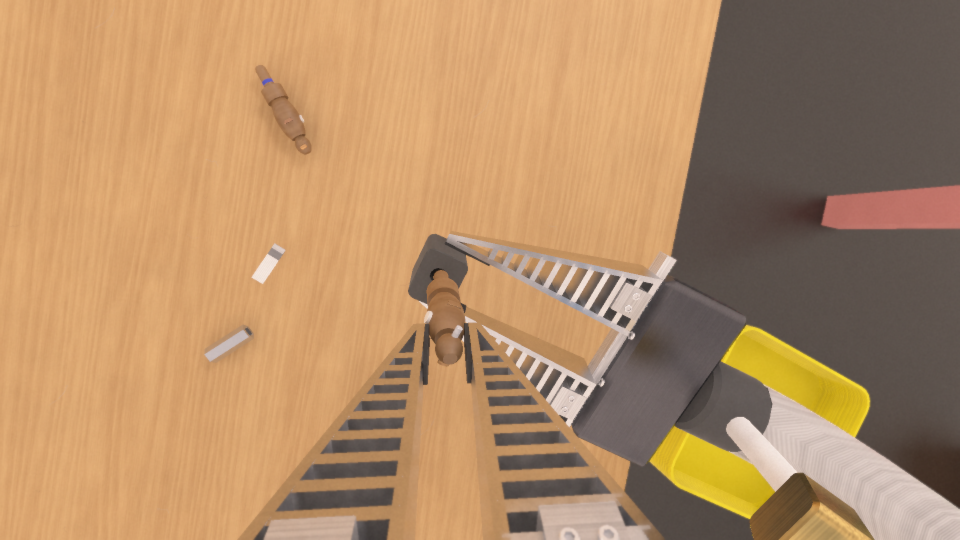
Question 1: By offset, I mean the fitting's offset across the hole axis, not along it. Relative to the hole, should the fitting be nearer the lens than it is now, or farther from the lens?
Farther
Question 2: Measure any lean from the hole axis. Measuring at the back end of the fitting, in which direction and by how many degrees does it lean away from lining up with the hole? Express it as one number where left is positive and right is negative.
-3.4°
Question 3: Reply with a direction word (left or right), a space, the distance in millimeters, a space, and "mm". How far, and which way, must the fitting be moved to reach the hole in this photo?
left 1.3 mm
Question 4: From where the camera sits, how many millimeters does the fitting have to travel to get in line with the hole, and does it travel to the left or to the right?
1.3 mm, to the left
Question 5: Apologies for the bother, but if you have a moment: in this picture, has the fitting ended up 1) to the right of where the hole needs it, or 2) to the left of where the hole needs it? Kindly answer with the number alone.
1
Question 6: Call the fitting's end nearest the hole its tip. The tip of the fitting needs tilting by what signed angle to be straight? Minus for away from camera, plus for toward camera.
-9.6°
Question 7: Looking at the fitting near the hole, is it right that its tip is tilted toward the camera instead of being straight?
Yes
